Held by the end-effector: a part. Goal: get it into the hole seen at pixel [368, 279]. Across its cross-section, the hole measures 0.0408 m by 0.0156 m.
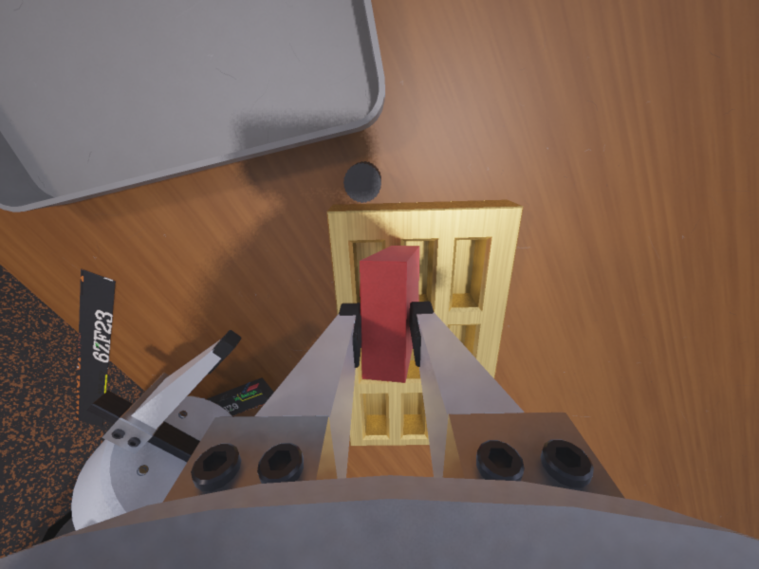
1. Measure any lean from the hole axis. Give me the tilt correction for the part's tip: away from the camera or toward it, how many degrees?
Toward the camera, 13°
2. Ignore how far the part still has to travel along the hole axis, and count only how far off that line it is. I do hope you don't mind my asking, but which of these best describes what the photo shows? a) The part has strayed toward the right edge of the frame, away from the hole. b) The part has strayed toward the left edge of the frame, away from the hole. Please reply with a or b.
a
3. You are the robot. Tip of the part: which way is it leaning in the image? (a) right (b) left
a
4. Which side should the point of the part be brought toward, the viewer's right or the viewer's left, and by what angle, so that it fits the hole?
The viewer's left, 10°
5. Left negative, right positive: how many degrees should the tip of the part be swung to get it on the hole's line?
-10°
